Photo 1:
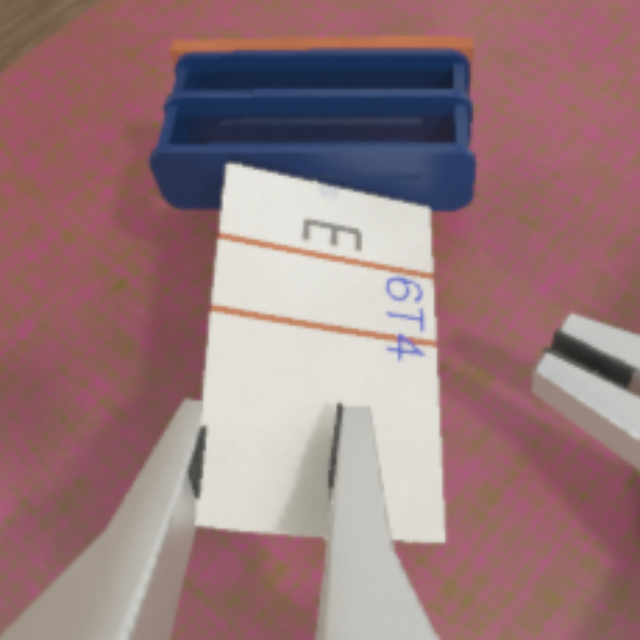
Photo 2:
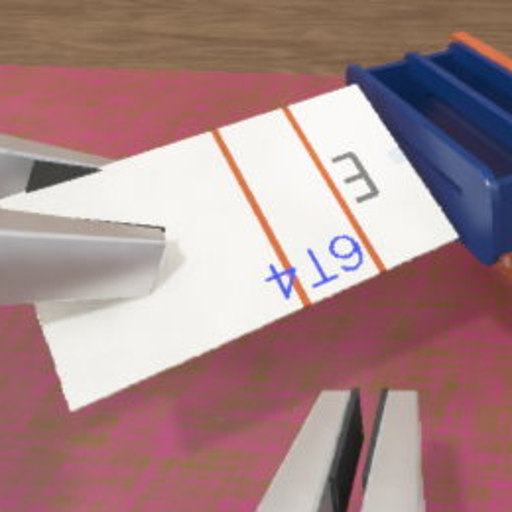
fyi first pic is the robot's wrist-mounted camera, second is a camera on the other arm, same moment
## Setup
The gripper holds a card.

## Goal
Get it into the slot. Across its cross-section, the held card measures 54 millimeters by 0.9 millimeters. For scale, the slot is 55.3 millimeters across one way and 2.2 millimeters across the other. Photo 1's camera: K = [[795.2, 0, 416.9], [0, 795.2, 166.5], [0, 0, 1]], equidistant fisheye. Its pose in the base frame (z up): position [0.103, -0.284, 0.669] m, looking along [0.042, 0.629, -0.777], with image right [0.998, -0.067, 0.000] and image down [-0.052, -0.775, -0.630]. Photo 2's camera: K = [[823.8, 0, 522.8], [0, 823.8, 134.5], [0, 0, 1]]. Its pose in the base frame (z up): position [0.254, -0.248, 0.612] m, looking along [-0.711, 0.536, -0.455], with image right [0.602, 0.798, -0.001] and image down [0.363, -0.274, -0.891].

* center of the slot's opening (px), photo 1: [312, 176]
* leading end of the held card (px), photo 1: [331, 187]
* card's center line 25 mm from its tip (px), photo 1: [329, 275]
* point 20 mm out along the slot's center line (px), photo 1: [306, 241]
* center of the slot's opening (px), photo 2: [410, 147]
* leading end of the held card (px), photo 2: [404, 156]
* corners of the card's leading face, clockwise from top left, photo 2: [358, 87], [456, 232], [455, 234], [358, 89]
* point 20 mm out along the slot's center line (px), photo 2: [337, 167]
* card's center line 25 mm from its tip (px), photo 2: [312, 192]
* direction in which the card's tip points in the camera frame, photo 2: [0.82, -0.32, 0.48]
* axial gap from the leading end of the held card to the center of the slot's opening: 4 mm
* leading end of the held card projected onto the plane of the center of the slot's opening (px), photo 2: [419, 152]
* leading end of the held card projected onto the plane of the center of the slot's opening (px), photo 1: [332, 174]
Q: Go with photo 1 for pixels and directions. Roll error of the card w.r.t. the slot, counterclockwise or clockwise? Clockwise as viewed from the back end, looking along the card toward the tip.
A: clockwise
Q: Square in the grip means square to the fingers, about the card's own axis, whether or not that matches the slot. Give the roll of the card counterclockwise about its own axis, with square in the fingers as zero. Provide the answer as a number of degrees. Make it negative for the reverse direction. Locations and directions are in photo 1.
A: -25
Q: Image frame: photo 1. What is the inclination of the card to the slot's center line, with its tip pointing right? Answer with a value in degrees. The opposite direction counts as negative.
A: -2
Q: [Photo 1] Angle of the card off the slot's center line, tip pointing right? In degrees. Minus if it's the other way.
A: -2
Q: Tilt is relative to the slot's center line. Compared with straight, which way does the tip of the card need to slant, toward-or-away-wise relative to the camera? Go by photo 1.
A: Away from the camera
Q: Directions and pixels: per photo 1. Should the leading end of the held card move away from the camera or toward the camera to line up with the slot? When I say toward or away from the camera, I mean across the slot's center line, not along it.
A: away
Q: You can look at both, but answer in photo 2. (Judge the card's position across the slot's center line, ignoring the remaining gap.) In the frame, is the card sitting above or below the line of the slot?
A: Below
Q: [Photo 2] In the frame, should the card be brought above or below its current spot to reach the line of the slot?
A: Above
